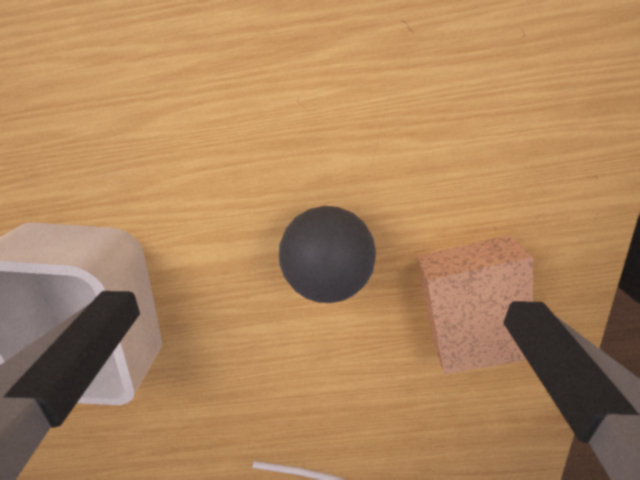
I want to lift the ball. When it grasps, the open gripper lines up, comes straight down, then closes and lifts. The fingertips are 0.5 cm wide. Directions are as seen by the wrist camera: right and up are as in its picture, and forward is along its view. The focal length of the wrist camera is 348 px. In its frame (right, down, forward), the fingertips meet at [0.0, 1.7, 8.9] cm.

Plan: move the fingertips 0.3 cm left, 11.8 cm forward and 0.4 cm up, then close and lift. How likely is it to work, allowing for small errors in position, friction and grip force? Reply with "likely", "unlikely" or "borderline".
borderline

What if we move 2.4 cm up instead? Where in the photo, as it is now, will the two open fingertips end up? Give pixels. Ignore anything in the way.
[138, 210] and [505, 218]

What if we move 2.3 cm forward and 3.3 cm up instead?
[176, 188] and [466, 195]

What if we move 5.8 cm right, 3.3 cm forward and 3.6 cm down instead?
[352, 388] and [621, 395]

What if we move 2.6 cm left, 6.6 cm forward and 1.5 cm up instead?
[156, 242] and [366, 247]

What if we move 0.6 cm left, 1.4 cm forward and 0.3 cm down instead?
[142, 304] and [460, 312]

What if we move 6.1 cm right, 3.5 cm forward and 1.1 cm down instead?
[359, 316] and [624, 323]

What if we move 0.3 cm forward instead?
[143, 301] and [500, 310]

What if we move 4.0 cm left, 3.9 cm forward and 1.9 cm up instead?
[85, 232] and [340, 239]
